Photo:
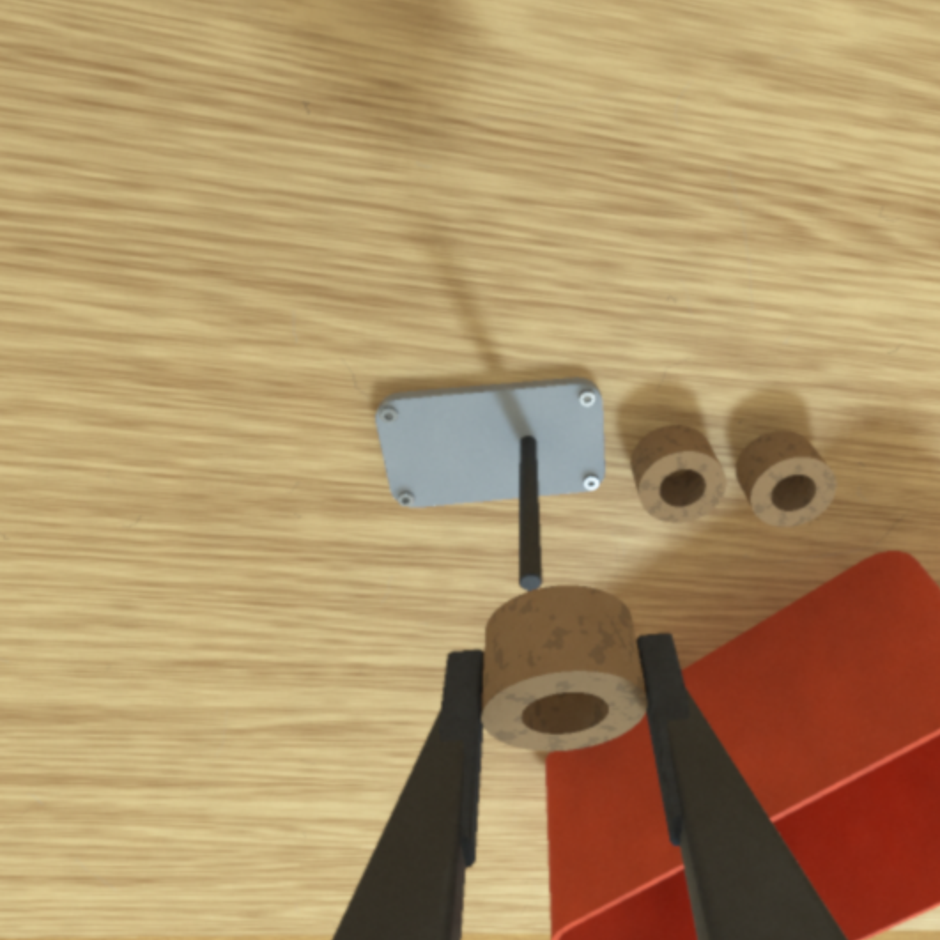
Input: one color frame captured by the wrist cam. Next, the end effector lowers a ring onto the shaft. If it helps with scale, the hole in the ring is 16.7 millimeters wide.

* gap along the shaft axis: 21.6 mm
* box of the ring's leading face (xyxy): [485, 584, 631, 666]
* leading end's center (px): [559, 627]
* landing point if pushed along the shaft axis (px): [553, 547]
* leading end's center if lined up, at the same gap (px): [531, 667]

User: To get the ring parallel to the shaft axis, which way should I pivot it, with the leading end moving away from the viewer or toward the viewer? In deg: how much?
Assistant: 9.4° away

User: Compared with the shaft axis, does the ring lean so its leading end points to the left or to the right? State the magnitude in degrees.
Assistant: 0.5° left

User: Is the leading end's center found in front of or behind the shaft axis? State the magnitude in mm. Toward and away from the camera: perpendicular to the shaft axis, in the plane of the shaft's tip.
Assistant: 11.6 mm in front

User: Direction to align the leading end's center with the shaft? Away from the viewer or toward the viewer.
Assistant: away
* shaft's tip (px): [530, 583]
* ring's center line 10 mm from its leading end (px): [562, 679]
